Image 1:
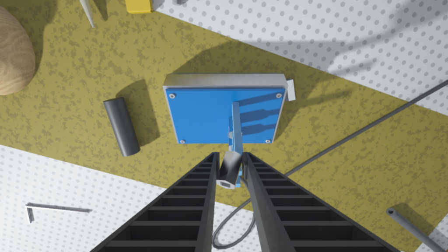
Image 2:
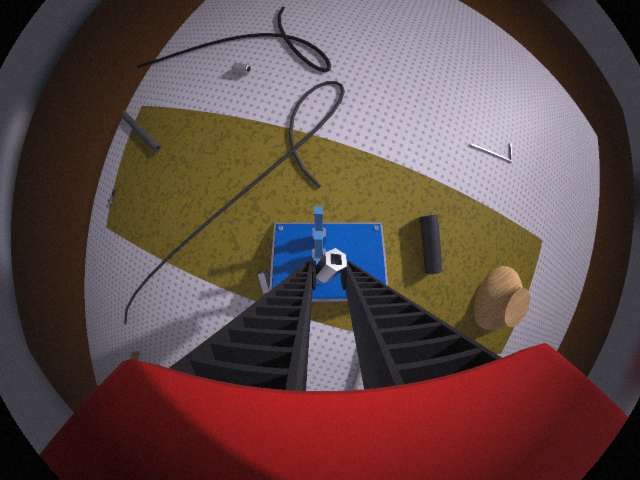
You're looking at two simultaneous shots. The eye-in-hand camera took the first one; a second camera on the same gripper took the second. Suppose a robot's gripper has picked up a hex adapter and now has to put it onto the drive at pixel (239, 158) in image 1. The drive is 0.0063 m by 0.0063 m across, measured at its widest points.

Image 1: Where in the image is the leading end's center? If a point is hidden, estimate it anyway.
x=234, y=155
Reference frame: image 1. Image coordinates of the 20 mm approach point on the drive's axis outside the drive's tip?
x=241, y=183
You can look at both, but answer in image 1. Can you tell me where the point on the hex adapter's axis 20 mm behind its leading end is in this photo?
x=226, y=181
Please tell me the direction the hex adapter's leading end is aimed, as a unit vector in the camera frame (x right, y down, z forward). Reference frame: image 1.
[0.30, -0.77, 0.56]
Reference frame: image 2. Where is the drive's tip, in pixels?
x=318, y=263
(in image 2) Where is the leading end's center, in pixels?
x=324, y=272
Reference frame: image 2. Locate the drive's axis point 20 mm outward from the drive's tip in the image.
x=317, y=254
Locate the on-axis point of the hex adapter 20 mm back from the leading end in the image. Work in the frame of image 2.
x=334, y=260
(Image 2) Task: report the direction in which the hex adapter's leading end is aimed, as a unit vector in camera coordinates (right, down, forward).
[-0.30, 0.50, 0.81]
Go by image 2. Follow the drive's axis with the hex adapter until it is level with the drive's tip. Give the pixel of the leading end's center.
x=324, y=273
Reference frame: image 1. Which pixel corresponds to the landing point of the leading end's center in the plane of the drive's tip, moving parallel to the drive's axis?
x=234, y=152
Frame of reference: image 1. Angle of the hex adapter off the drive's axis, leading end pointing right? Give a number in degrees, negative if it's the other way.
18
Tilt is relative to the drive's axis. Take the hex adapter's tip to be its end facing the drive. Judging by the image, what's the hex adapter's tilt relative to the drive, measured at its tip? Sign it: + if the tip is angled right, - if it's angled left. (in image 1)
18°
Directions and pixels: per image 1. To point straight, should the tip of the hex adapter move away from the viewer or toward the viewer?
away
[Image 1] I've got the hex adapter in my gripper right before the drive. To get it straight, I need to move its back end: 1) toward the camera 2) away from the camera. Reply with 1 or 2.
1
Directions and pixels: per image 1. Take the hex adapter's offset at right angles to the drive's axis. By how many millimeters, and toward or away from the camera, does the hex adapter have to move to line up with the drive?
8 mm away from the camera.
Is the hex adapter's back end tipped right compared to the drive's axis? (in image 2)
yes
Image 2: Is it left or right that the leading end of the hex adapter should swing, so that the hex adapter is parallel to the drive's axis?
right
